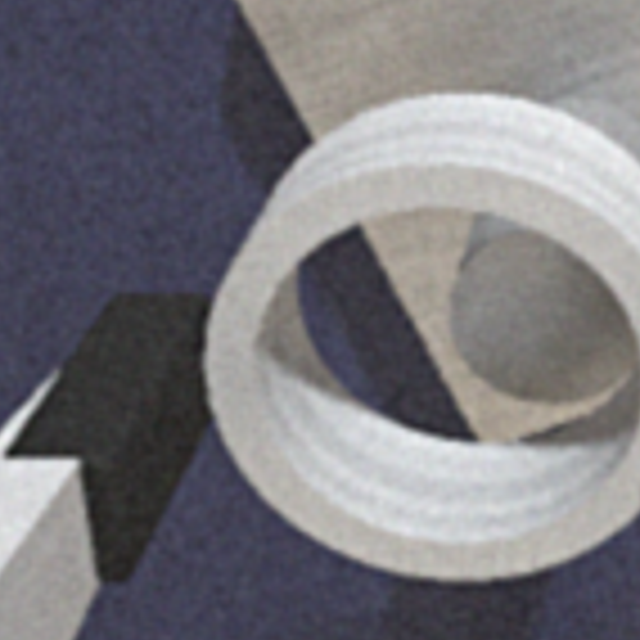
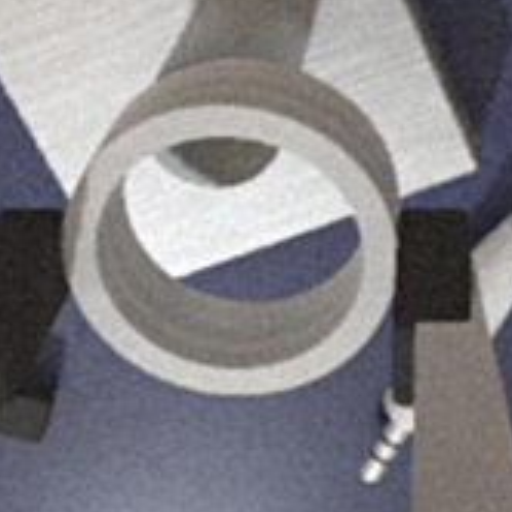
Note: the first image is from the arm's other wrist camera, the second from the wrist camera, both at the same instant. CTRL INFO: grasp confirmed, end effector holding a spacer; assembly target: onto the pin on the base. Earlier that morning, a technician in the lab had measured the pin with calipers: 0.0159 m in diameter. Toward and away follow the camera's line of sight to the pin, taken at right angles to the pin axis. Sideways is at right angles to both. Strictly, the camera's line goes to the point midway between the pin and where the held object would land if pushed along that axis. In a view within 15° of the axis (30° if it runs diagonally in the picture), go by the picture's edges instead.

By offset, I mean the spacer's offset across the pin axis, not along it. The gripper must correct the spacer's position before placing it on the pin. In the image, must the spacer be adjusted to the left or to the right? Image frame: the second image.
To the left
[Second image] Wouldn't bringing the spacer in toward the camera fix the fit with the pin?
Yes
